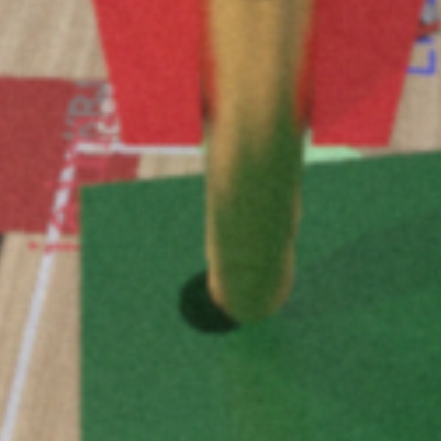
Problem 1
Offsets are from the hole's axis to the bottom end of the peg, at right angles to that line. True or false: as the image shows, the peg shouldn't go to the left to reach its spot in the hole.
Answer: False
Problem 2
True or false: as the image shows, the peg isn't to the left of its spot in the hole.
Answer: True
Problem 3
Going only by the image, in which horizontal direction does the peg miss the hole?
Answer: Rightward
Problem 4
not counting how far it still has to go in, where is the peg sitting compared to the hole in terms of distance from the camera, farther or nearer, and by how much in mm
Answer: nearer, 4 mm
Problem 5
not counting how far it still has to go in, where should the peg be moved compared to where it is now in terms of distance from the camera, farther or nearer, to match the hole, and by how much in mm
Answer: farther, 4 mm
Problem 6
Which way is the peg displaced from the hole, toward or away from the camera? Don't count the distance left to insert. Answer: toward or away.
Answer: toward
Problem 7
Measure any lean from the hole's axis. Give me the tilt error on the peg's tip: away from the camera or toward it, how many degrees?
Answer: Away from the camera, 10°
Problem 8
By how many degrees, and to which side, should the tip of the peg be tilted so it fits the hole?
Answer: 3° to the right
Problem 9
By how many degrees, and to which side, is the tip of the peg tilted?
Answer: 3° to the left
